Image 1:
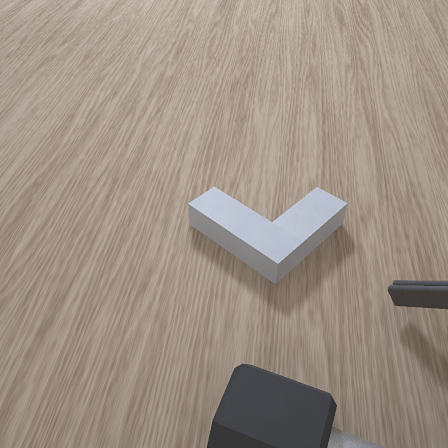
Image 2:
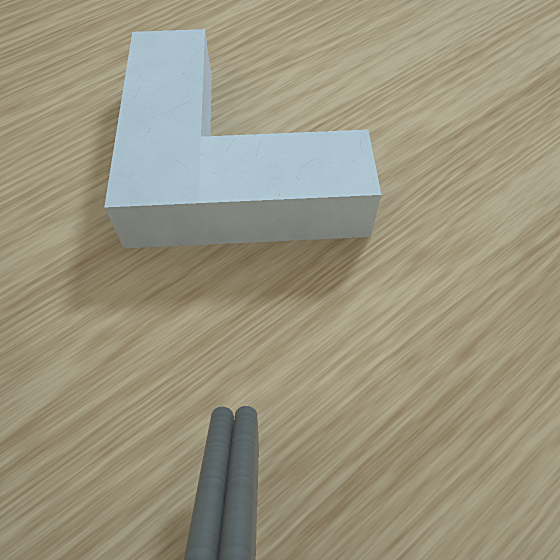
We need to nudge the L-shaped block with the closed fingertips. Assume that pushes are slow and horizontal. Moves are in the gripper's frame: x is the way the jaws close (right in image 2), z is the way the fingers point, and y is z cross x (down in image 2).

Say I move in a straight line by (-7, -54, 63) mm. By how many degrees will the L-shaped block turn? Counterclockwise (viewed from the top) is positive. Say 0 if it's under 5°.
0

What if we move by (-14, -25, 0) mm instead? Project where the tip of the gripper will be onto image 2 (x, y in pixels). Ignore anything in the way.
(163, 334)
